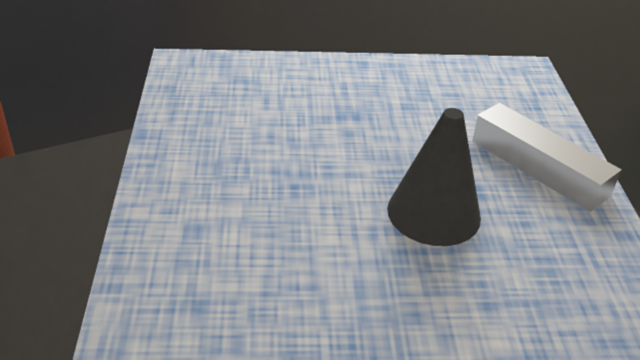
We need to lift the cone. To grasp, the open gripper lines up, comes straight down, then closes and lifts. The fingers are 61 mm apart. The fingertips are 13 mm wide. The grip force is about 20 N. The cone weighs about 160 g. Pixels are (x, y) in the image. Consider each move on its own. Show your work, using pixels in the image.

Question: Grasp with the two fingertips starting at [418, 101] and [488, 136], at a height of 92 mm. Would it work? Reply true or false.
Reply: Way in: clear.
The fingers overlap it by 5 mm from their tips.
Width at the pads: 17 mm
Once gripped, the pads press on it about 15° from head-on.
Weight: about 160 g
Center of mass: [439, 185], 0 mm horizontally from the middle of where it's gripped
The pads can hold that.
Answer: true

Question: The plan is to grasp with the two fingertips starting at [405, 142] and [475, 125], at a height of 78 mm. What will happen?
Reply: Way in: clear.
The fingers overlap it by 19 mm from their tips.
Width at the pads: 25 mm
Once gripped, the pads press on it about 15° from head-on.
Weight: about 160 g
Center of mass: [439, 185], 4 mm horizontally from the middle of where it's gripped
The pads can hold that.
Answer: It's held firmly, and lifts cleanly.

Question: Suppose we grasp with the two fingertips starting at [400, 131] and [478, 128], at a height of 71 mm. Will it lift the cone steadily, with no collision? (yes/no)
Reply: Way in: clear.
The fingers overlap it by 21 mm from their tips.
They meet a corner or a slope.
That's too steep for friction to hold.
Answer: no

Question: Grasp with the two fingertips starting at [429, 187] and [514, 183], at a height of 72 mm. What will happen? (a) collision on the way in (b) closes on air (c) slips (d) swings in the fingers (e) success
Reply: Way in: clear.
Between the pads: nothing. They close 30 mm to the side of it.
Answer: b

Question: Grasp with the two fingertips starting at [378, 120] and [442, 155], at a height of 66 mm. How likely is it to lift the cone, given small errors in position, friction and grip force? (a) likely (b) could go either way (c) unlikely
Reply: Way in: a finger hits the cone at [453, 118].
Answer: c

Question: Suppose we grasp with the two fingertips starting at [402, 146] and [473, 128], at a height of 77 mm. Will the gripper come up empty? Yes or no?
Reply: Way in: clear.
The fingers overlap it by 19 mm from their tips.
Width at the pads: 26 mm
Once gripped, the pads press on it about 15° from head-on.
Weight: about 160 g
Center of mass: [439, 185], 1 mm horizontally from the middle of where it's gripped
The pads can hold that.
Answer: No
